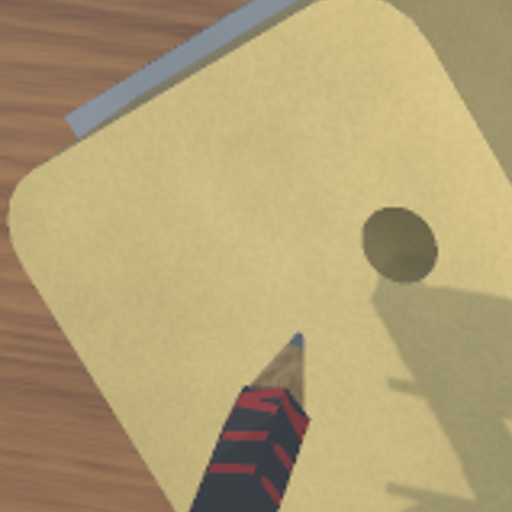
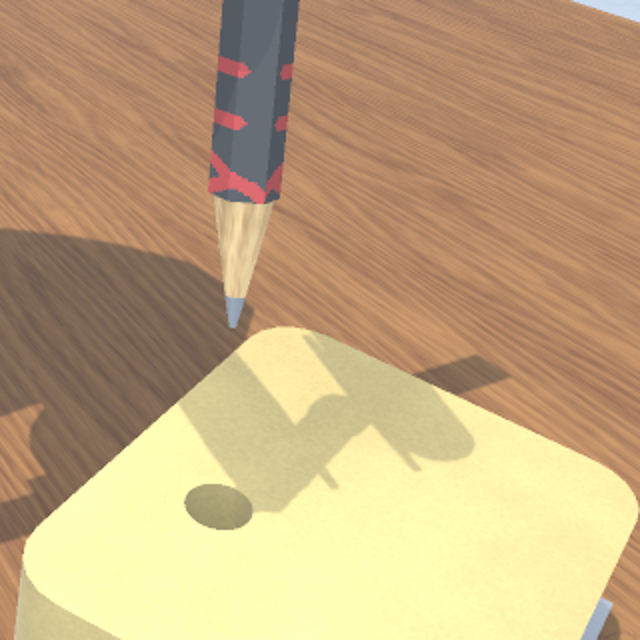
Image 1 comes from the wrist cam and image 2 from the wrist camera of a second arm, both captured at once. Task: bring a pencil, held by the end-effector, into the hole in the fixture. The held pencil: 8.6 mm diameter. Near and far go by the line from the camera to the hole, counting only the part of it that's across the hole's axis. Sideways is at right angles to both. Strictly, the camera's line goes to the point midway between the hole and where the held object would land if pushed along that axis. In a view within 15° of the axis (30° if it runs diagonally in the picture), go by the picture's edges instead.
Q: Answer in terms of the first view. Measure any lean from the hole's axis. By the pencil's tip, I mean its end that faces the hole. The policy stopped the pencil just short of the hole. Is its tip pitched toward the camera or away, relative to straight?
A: Its tip is pitched away from the camera.
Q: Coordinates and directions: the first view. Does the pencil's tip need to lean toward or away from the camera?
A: It needs to lean toward the camera.
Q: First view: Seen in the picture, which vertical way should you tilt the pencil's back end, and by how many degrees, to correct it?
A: Up, 14°
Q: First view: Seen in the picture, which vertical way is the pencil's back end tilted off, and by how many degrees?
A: Down, 14°
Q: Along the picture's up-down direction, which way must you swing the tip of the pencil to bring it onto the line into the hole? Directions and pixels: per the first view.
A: Downward
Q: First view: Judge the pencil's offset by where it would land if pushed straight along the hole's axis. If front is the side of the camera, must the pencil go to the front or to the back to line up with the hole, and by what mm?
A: To the back, 3.3 mm.
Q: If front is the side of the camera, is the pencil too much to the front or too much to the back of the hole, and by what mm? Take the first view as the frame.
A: Too much to the front, 3.3 mm.
